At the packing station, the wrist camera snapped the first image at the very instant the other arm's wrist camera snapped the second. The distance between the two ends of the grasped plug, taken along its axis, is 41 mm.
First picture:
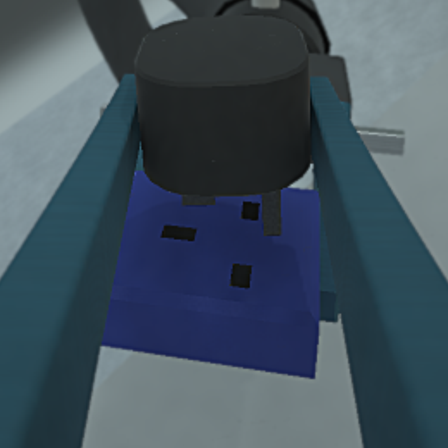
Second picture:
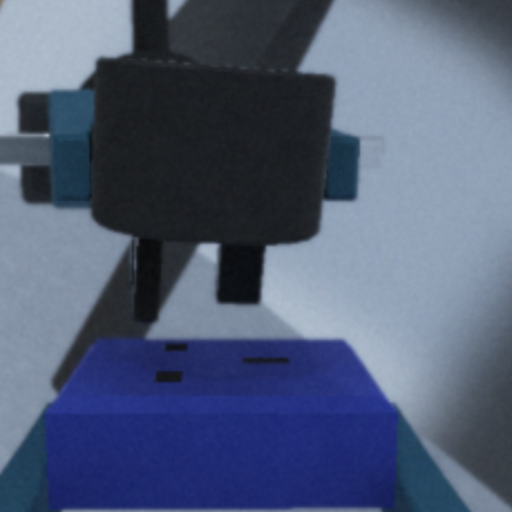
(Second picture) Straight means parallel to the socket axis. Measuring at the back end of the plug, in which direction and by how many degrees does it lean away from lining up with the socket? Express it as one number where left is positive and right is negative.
-4°
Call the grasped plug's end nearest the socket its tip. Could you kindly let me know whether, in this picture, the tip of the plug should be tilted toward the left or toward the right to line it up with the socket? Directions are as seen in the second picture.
The tip should be tilted toward the right.
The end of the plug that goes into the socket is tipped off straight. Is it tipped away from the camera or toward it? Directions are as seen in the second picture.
away
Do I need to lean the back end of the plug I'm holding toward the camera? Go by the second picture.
No.
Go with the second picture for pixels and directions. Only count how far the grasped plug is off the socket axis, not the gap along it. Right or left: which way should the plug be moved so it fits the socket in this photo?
right
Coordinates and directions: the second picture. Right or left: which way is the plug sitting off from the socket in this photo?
left
